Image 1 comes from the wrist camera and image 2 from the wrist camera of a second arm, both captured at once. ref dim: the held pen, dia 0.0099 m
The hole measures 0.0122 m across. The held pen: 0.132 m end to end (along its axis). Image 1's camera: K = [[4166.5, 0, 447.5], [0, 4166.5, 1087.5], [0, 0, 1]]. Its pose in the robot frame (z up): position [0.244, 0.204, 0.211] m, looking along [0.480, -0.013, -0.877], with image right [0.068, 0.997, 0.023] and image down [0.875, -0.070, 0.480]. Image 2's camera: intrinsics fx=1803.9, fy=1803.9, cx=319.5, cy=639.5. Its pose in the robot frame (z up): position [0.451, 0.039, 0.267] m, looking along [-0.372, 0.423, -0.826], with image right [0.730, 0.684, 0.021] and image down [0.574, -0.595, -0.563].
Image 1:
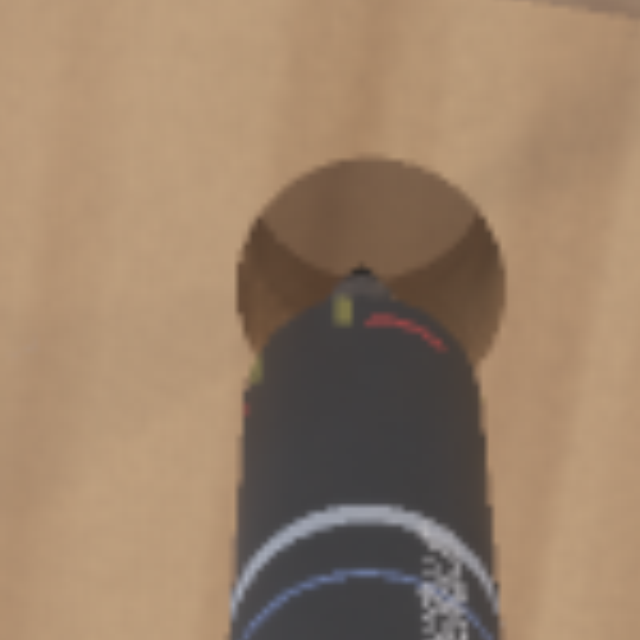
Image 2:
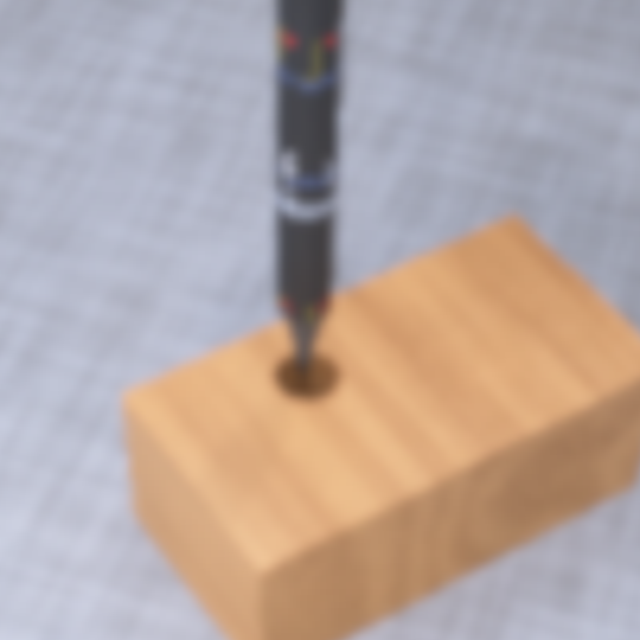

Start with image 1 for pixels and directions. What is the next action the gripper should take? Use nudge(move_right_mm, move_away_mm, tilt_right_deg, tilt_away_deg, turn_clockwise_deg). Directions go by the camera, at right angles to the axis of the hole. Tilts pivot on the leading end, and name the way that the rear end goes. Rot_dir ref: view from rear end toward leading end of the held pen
nudge(0.4, 0.6, 0, 0, 0)

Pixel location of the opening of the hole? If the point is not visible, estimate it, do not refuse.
(371, 290)

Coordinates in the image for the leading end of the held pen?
(361, 277)

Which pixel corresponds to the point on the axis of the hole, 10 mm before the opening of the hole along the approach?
(372, 362)

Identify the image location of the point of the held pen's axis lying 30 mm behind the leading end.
(364, 516)

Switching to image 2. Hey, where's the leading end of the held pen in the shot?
(303, 374)

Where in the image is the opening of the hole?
(307, 375)

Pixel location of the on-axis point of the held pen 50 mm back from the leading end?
(307, 153)

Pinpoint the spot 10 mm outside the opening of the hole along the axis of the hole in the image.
(308, 336)

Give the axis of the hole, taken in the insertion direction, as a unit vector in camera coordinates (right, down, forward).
[-0.02, 0.56, 0.83]

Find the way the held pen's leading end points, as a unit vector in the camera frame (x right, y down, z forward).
[-0.02, 0.56, 0.83]

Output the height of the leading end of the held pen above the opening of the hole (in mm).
0.2 mm

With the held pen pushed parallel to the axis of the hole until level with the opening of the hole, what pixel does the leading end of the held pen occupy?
(303, 375)

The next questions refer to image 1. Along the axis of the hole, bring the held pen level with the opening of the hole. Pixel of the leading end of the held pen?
(361, 276)
